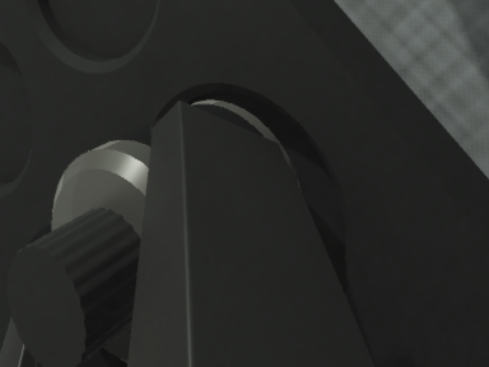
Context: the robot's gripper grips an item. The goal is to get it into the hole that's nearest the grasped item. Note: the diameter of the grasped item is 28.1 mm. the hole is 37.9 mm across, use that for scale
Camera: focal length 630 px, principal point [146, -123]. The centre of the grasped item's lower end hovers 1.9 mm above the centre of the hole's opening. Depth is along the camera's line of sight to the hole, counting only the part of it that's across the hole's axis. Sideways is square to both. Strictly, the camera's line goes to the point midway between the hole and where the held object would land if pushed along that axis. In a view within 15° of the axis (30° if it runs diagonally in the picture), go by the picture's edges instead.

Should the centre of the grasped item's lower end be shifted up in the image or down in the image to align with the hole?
Down
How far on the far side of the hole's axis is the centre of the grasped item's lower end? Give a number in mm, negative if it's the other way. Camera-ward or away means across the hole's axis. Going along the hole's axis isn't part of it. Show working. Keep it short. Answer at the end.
Leading end at [232, 181], hole at [235, 206]
Gap along the axis ≈ 1.9 mm
Pushed straight in, it lands at [238, 177]
Its miss has a component of 17.0 px towards the camera
Scale that way ≈ 4.5 px/mm
Offset = 17.0 / 4.5 = 3.8 mm
Answer: -3.8
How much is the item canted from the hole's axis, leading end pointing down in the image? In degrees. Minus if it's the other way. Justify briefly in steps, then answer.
Leading end at [232, 181]
30 mm back along its center line: [114, 261]
If it were straight, that would be at [114, 261]
The difference has a component of 0.0 px up in the image
At about 8.32 px/mm, that's 0.0 / 8.32 = 0.0 mm
Its back end leans asin(0.0 / 30) = 0° that way
Answer: 0
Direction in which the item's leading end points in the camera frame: [0.63, 0.01, 0.77]
